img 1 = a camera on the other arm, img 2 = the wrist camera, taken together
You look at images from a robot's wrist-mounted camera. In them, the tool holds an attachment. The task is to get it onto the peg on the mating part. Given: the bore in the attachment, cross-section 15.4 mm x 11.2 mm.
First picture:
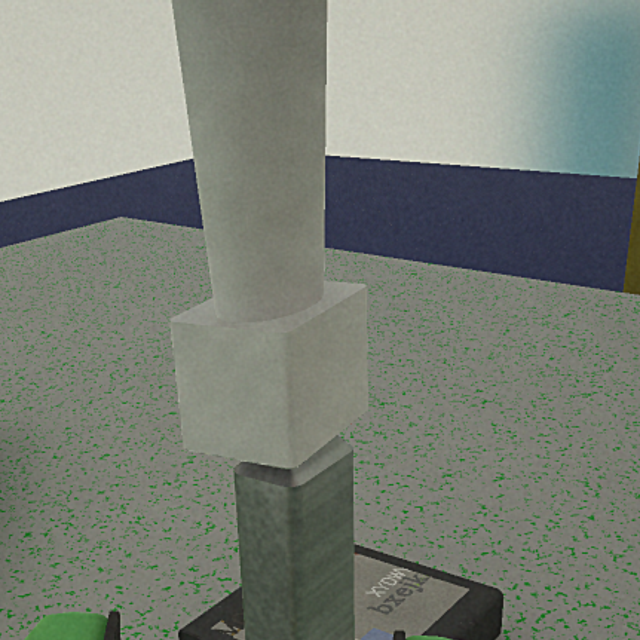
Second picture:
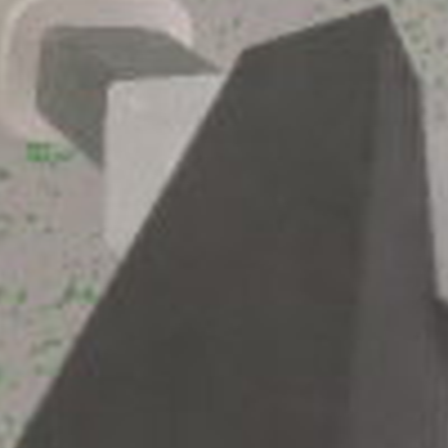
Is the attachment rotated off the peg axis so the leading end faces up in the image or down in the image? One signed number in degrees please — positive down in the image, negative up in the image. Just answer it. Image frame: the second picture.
+1

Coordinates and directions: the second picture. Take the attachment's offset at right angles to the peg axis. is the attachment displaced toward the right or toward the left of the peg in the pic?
toward the left

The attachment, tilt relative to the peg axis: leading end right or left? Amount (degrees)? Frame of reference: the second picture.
0°

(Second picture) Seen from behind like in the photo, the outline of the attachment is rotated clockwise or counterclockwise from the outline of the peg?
counterclockwise

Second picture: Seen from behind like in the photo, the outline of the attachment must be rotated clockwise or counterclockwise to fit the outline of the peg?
clockwise

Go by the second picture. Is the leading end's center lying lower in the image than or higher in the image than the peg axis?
Higher
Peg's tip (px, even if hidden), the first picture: (293, 443)
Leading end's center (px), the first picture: (278, 429)
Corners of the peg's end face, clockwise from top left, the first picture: (248, 454), (297, 424), (337, 434), (289, 464)
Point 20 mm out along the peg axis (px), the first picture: (287, 282)
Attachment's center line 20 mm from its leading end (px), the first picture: (268, 265)
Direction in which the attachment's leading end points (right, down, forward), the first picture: [0.09, 0.88, 0.47]
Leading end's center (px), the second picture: (209, 155)
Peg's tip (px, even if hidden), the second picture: (214, 161)
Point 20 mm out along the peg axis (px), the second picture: (300, 229)
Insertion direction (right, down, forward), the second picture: [-0.46, -0.20, 0.86]
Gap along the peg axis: 2 mm
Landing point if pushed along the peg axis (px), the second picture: (200, 149)
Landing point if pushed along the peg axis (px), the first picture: (279, 446)
